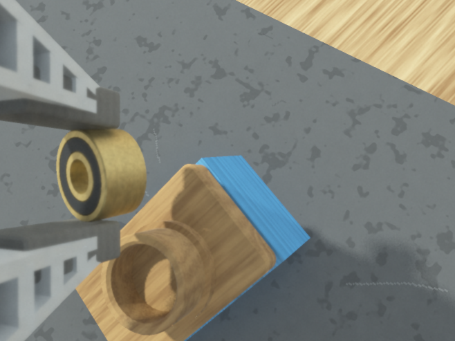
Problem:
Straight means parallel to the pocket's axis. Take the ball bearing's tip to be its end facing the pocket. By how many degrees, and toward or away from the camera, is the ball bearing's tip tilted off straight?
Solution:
17 degrees, toward the camera.
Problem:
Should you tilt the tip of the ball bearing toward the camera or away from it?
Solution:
away
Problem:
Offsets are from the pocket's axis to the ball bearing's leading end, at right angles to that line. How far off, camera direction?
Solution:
7.7 mm too close to the camera.
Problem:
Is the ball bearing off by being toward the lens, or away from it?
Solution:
Toward the lens, 7.7 mm.
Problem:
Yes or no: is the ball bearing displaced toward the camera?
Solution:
Yes
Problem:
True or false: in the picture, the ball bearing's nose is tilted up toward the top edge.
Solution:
True
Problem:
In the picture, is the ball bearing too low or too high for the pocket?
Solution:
It's too high in the picture.
